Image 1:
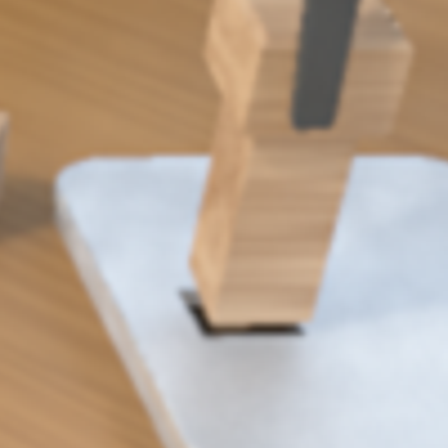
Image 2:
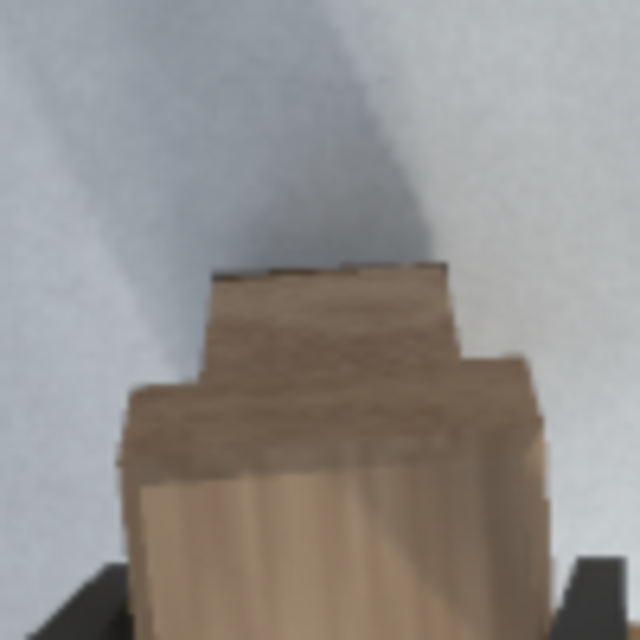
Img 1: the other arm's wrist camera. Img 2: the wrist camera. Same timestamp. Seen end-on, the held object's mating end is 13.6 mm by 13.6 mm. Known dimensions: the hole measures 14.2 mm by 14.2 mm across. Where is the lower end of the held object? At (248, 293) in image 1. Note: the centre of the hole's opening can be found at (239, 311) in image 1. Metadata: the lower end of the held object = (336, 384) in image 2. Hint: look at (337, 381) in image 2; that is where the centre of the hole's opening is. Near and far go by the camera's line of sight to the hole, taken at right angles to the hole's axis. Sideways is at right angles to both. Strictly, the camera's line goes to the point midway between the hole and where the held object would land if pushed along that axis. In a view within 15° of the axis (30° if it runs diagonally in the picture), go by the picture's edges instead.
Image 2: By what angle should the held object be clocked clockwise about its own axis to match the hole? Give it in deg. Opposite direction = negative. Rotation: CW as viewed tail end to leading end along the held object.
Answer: 0

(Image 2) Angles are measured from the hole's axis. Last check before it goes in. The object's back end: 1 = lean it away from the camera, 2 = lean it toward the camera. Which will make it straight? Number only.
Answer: 1

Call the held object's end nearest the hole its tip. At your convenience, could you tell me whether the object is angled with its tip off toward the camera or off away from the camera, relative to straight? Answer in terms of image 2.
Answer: Away
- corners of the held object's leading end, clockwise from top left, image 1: (187, 264), (283, 264), (311, 323), (212, 323)
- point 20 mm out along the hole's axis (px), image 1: (261, 175)
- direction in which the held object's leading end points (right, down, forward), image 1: [-0.08, 0.77, 0.64]
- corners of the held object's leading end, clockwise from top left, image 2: (211, 282), (444, 263), (458, 485), (231, 504)
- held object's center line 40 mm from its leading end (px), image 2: (346, 624)
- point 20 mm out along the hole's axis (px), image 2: (290, 491)
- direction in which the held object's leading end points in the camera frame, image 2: [-0.19, -0.38, 0.91]
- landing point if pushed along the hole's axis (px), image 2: (342, 370)
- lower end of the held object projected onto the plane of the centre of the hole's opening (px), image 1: (245, 312)
